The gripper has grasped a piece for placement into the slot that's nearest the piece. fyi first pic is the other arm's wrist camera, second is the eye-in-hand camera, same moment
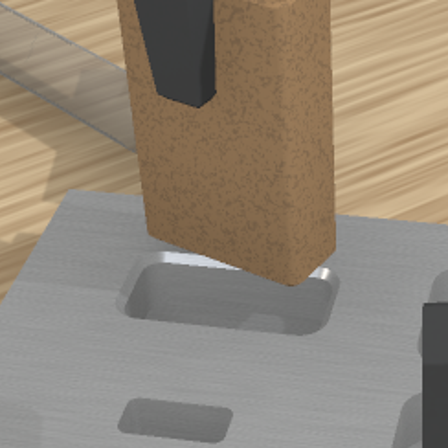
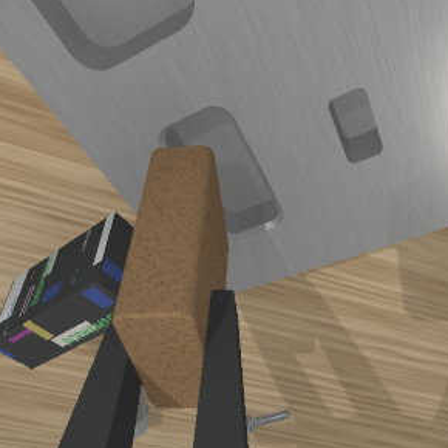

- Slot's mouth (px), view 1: (228, 292)
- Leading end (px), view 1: (241, 241)
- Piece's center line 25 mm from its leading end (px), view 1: (233, 148)
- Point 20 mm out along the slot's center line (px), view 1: (221, 219)
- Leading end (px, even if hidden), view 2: (193, 203)
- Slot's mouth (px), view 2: (224, 181)
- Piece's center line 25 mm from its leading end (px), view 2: (186, 255)
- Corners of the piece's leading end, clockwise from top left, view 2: (152, 149), (210, 145), (227, 248), (179, 251)
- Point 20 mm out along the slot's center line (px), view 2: (221, 220)
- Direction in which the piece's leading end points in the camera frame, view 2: [0.03, -0.82, 0.58]
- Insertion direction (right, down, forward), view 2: [0.03, -0.82, 0.58]
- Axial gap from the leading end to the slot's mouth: 6.5 mm
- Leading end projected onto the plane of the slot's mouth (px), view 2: (195, 191)
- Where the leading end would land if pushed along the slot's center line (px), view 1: (242, 264)

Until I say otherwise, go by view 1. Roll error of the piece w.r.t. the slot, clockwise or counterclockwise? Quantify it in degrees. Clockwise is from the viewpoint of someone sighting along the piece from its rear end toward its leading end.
Clockwise, 21°

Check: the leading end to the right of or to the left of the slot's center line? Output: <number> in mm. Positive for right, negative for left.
4.0

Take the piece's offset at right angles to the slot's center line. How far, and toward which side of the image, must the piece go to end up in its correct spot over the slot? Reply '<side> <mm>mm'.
left 4.0mm

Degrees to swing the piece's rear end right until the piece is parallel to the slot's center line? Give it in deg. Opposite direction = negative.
0

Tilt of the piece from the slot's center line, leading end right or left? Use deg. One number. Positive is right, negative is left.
0

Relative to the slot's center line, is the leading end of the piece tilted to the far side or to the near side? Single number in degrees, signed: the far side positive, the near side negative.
0

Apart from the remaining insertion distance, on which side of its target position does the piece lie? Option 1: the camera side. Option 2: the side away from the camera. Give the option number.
2

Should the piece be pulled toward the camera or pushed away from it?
pulled

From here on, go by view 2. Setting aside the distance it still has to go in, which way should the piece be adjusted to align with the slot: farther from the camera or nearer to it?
Nearer

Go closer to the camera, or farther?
Closer.
